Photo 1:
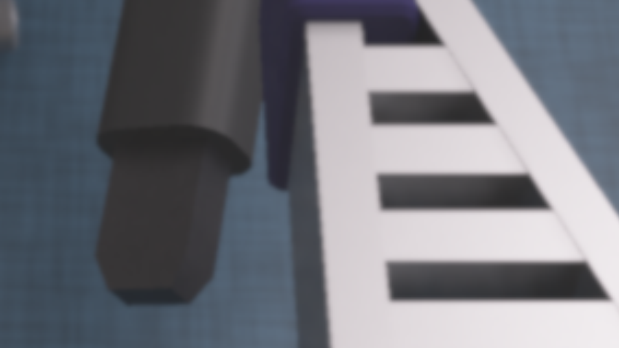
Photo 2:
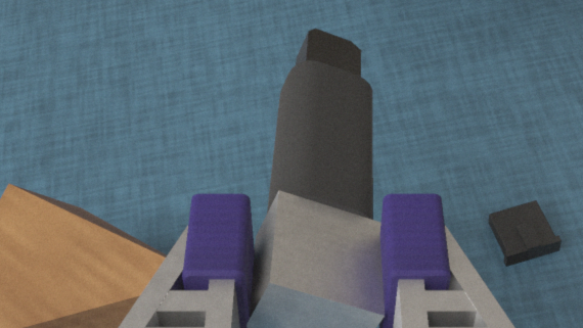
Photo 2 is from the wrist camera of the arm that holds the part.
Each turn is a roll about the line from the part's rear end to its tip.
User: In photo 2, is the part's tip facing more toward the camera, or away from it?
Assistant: Away

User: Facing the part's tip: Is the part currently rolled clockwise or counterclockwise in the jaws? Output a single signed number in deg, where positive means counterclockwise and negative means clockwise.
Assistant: +22
